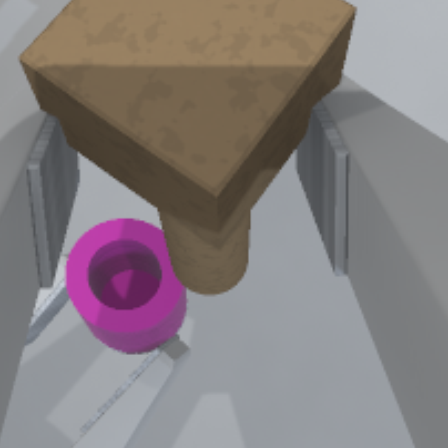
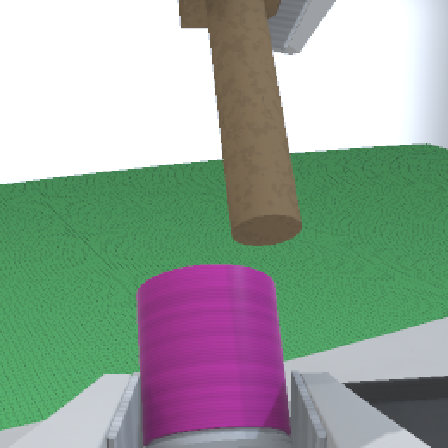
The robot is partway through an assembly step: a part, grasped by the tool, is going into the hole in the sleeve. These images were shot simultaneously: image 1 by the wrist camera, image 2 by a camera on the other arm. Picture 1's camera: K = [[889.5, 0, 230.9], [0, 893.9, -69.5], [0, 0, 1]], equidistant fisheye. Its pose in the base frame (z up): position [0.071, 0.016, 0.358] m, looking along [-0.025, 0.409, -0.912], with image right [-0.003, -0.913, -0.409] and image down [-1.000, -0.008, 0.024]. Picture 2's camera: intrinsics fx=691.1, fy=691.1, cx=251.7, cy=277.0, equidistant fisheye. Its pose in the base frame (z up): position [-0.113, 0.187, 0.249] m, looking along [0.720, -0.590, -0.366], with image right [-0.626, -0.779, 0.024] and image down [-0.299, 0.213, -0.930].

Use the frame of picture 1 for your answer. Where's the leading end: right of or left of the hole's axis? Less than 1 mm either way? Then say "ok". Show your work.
Leading end at (209, 258), hole at (124, 274)
Gap along the axis ≈ 18.8 mm
Pushed straight in, it lands at (209, 279)
Its miss has a component of 85.0 px right
Scale that way ≈ 4.41 px/mm
Offset = 85.0 / 4.41 = 19.3 mm
=> Right

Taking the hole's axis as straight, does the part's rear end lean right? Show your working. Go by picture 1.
Leading end at (209, 258)
50 mm back along its center line: (201, 174)
If it were straight, that would be at (211, 174)
The difference has a component of 9.5 px left
At about 6.41 px/mm, that's 9.5 / 6.41 = 1.5 mm
Its rear end leans asin(1.5 / 50) = 2° that way, so its leading end points right
=> No
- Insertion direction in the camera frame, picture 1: [-0.03, 0.59, 0.81]
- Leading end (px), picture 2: (266, 231)
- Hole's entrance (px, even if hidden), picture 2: (205, 292)
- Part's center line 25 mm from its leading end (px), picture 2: (253, 138)
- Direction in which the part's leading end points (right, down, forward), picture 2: [0.11, 0.92, -0.36]
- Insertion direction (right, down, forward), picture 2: [0.09, 0.92, -0.39]
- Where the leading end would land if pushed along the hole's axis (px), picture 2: (275, 309)
